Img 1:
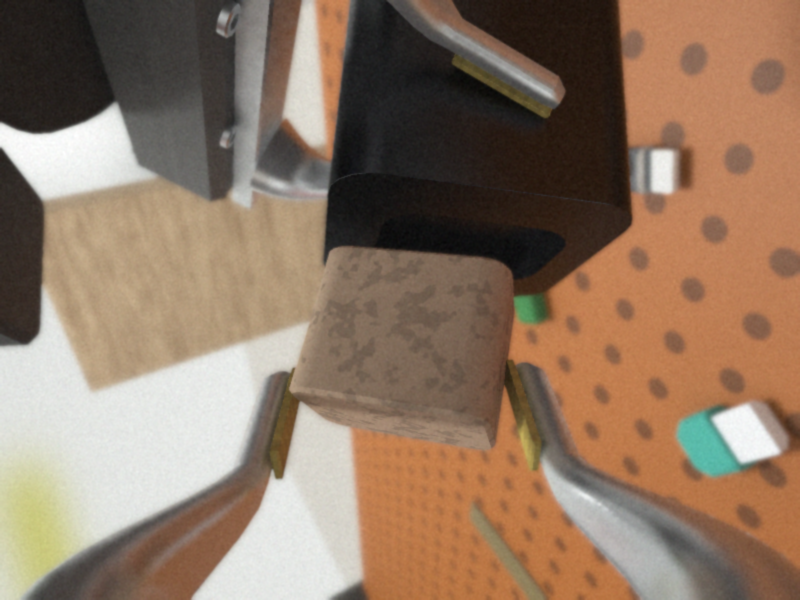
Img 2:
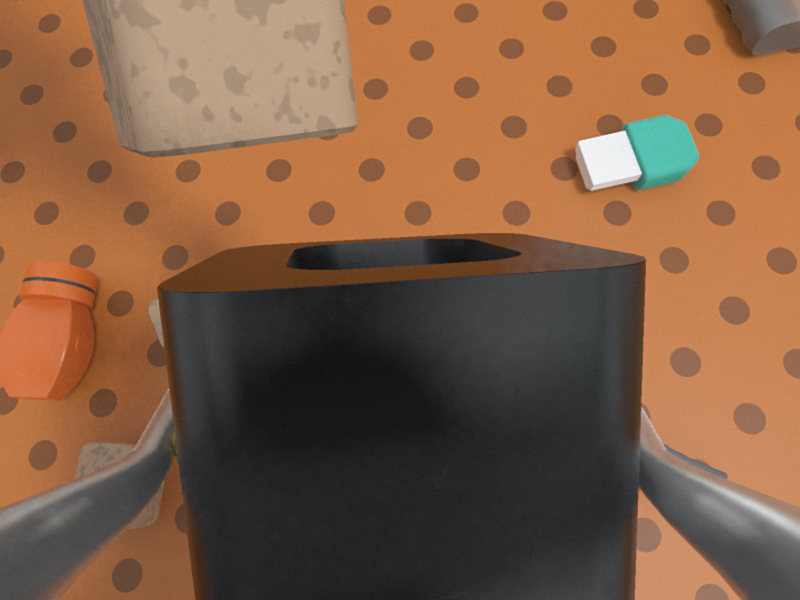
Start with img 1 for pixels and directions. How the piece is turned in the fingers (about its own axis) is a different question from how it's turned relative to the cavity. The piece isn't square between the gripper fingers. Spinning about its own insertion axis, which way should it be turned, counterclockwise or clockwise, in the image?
clockwise
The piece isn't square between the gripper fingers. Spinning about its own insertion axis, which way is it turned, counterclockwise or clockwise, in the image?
counterclockwise
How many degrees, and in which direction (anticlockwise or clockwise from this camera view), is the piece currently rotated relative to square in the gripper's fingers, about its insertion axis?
11°, anticlockwise
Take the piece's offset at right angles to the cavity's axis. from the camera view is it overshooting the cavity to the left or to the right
to the left
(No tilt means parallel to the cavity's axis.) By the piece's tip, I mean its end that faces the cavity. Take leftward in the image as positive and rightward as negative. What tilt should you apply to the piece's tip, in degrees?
8°
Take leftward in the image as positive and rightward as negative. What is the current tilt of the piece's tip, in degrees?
-8°
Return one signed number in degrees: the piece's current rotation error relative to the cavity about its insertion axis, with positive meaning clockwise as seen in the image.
-22
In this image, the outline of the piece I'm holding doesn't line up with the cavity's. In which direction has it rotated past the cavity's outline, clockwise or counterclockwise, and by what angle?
Counterclockwise, 22°.
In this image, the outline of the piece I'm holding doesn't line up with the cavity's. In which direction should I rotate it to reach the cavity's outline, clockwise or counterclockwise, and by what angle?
Clockwise, 22°.
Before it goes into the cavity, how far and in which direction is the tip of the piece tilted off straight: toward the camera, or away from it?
6° away from the camera
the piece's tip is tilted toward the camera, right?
no
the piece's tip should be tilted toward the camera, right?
yes
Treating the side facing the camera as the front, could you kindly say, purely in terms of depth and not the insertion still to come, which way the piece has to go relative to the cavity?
Toward the back
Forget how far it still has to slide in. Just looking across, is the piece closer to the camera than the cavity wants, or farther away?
closer
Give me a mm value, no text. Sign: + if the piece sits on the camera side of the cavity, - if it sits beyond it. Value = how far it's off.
18.9
